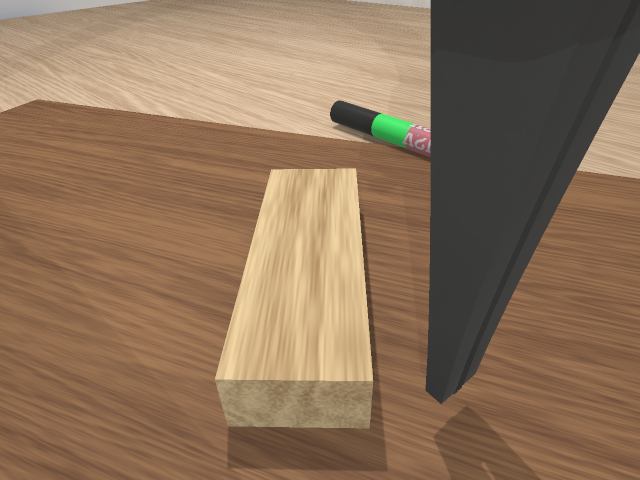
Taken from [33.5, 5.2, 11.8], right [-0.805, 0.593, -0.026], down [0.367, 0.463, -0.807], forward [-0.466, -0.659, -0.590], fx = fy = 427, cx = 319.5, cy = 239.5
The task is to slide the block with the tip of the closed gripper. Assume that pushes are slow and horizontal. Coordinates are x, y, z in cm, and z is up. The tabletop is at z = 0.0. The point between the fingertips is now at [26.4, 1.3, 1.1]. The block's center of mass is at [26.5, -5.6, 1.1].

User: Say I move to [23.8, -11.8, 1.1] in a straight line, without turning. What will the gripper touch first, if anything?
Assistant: The block
